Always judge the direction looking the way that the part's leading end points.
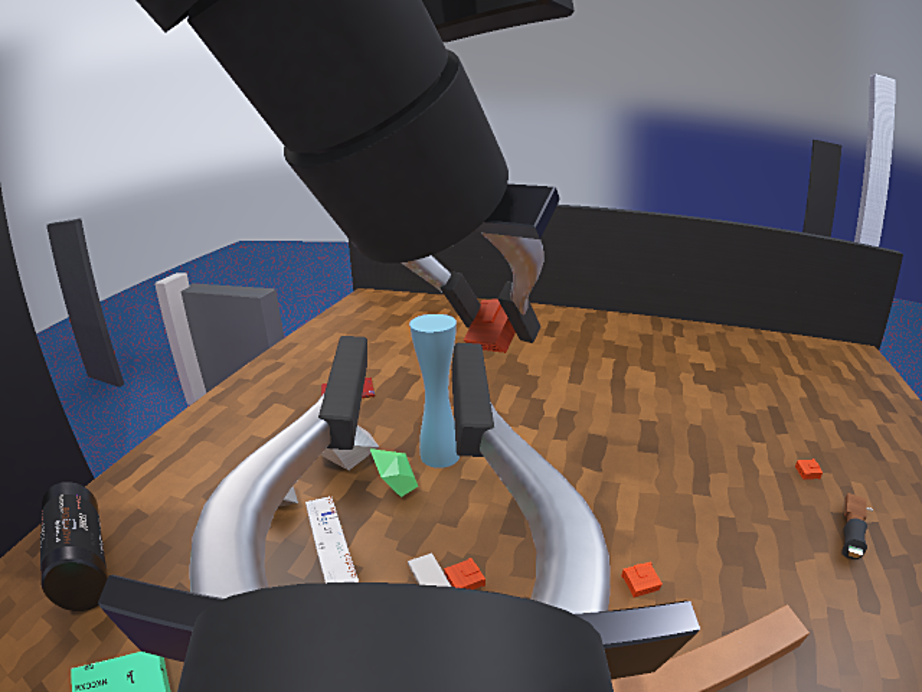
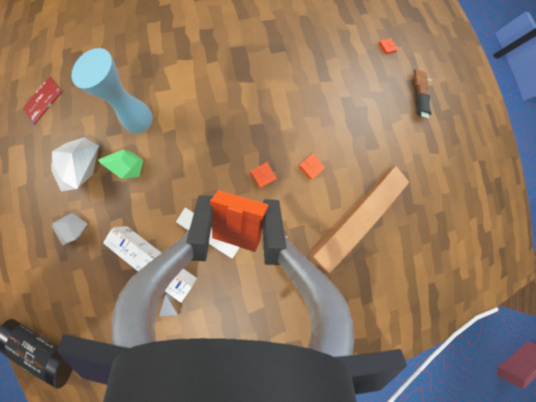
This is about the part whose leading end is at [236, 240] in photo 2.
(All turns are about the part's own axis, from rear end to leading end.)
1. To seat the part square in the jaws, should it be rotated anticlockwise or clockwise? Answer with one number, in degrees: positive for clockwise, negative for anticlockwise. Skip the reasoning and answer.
-19
